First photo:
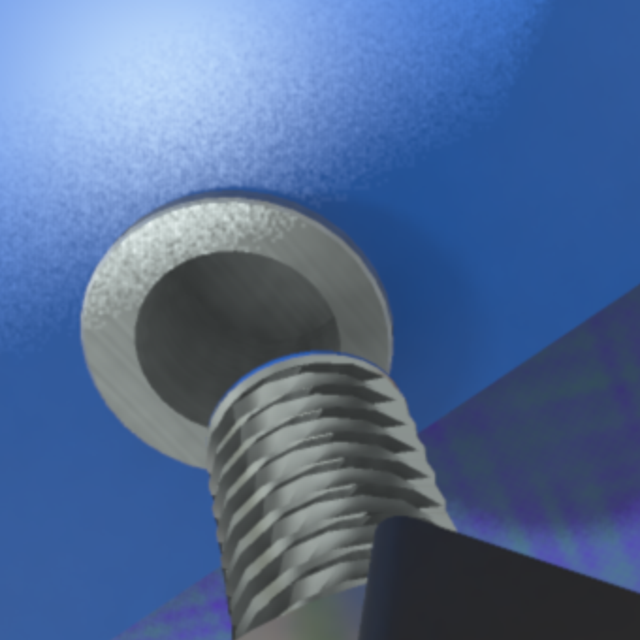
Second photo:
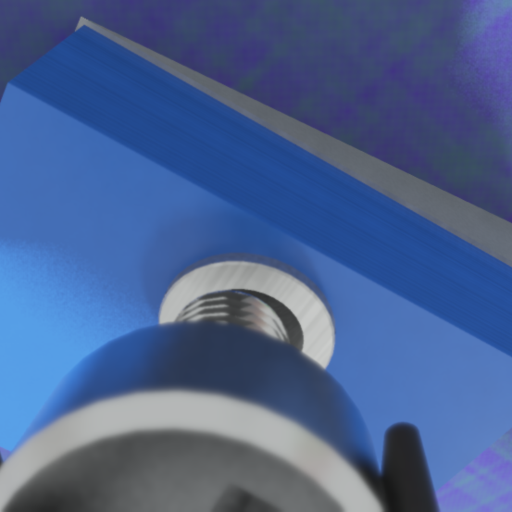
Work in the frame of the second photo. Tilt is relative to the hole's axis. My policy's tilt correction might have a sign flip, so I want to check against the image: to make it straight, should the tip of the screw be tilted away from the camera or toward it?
The tip should be tilted toward the camera.
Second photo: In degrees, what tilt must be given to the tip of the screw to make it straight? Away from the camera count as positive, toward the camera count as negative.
-19°
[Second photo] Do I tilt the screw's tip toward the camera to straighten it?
Yes.
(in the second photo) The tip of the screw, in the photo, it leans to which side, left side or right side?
left
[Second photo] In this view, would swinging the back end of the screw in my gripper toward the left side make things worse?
No
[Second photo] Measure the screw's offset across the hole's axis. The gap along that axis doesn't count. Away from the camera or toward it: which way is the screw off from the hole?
toward
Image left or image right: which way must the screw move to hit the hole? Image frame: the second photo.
Image right
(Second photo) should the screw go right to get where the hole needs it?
yes
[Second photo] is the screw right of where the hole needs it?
no
